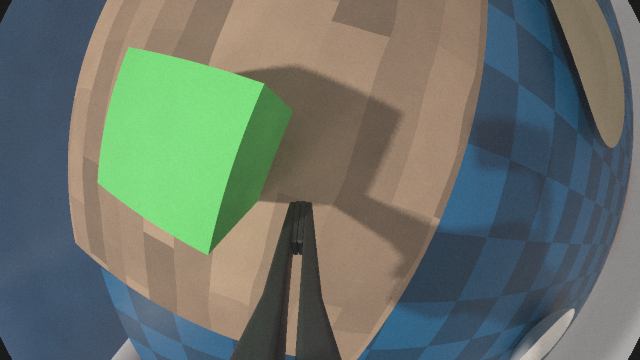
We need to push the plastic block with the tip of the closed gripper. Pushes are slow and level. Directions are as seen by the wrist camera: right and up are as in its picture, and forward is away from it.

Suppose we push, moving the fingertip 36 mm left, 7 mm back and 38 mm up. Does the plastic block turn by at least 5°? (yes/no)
yes
